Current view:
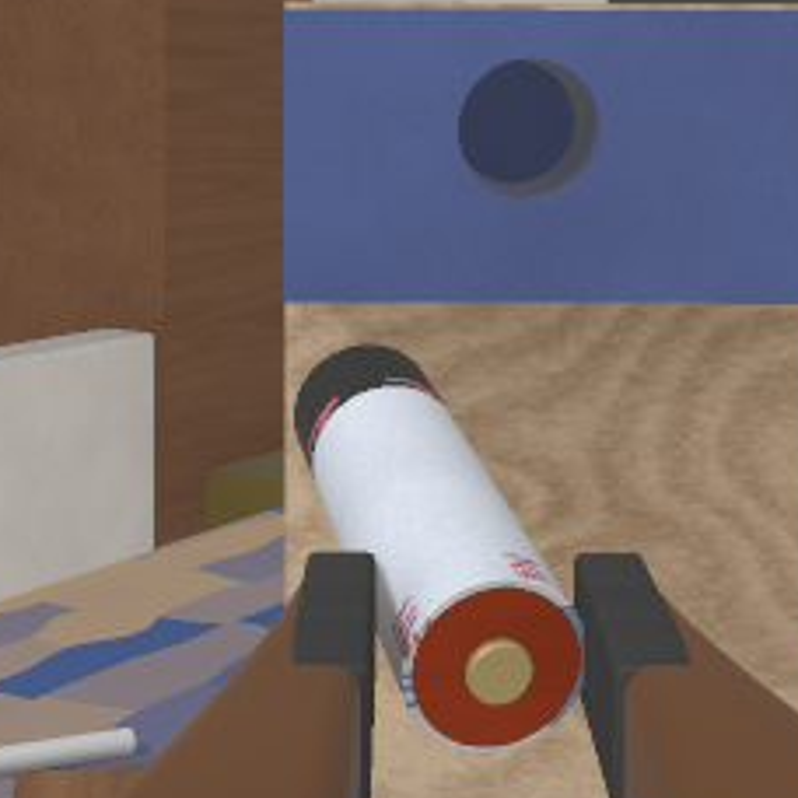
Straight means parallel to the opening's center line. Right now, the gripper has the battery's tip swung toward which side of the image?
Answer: Left
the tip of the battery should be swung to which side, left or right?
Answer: right
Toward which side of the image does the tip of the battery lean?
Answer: Left
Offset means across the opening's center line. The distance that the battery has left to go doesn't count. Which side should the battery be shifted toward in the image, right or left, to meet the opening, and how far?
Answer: Right, 22 mm
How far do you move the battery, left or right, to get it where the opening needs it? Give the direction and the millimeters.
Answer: 22 mm right
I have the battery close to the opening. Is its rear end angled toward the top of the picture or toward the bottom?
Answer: Bottom
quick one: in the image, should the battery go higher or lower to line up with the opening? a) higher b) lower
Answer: a
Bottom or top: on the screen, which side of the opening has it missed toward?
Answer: bottom
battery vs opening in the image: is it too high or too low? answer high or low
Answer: low
